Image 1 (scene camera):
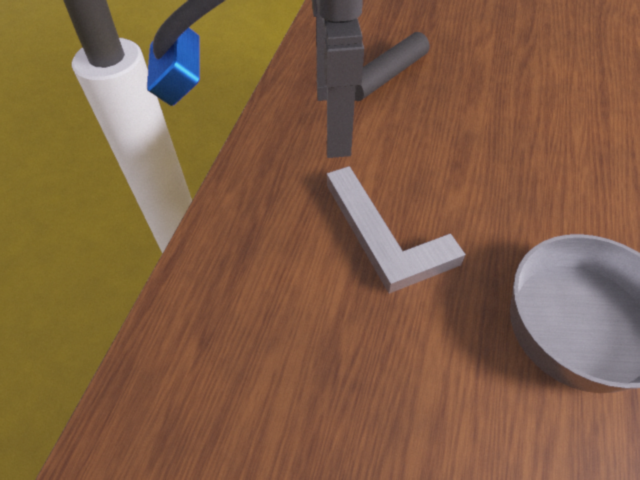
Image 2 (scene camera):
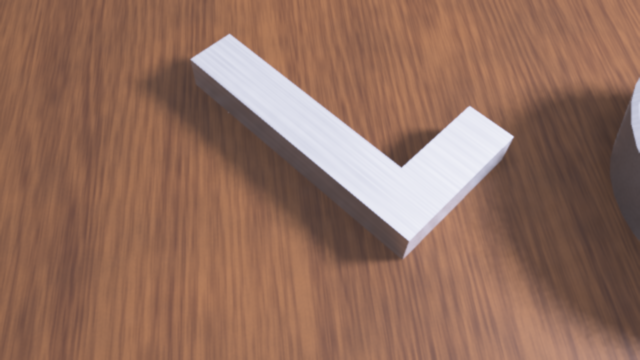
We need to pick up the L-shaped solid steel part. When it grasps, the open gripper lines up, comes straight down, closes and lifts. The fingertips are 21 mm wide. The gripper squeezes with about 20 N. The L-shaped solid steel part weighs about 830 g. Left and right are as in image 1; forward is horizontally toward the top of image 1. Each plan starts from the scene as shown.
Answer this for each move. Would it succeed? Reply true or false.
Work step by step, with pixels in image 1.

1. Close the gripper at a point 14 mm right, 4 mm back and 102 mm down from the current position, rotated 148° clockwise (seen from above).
Open fingertips: (324, 181) and (366, 220)
Their height above the table: 12 mm
Way in: a finger hits the L-shaped solid steel part at (360, 221).
Answer: false

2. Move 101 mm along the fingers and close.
Open fingertips: (327, 173) and (335, 223)
Their height above the table: 13 mm
Way in: clear.
The fingers overlap it by 7 mm from their tips.
They meet a corner or a slope.
That's too steep for friction to hold.
Answer: false

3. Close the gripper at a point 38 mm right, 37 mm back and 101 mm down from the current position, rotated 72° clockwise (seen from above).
Open fingertips: (338, 236) and (398, 213)
Their height above the table: 13 mm
Way in: clear.
The fingers overlap it by 7 mm from their tips.
Width at the pads: 27 mm
Once gripped, the pads press on it head-on.
Weight: about 830 g
Center of mass: (384, 234), 18 mm horizontally from the middle of where it's gripped
The pads can hold that.
Answer: true

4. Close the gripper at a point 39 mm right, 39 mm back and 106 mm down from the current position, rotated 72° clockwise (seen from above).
Open fingertips: (339, 241) and (398, 218)
Their height above the table: 7 mm
Way in: clear.
The fingers overlap it by 12 mm from their tips.
Width at the pads: 27 mm
Once gripped, the pads press on it head-on.
Weight: about 830 g
Center of mass: (384, 234), 16 mm horizontally from the middle of where it's gripped
The pads can hold that.
Answer: true

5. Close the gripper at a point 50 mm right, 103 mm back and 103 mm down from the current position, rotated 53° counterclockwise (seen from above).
Open fingertips: (353, 265) and (418, 297)
Their height above the table: 11 mm
Way in: clear.
The fingers overlap it by 9 mm from their tips.
They meet a corner or a slope.
That's too steep for friction to hold.
Answer: false
